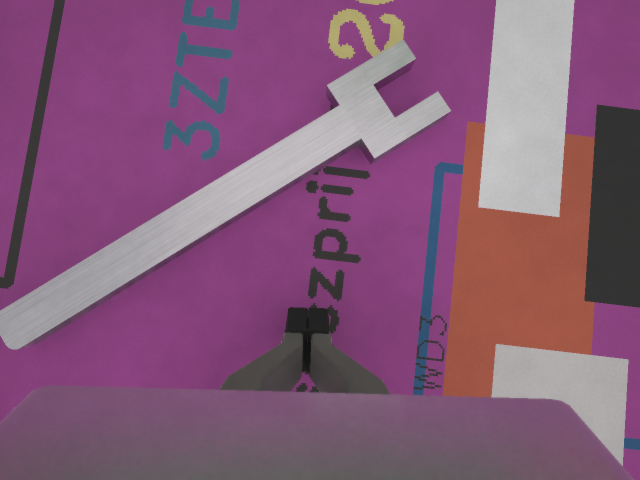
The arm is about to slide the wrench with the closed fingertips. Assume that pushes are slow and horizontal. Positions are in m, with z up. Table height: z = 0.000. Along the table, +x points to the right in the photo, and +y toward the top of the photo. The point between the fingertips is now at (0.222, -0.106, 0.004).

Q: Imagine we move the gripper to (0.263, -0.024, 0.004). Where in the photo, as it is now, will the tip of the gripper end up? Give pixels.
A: (420, 99)

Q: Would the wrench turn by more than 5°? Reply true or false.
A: true

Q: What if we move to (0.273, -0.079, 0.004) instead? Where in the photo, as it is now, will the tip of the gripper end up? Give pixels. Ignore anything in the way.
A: (451, 249)
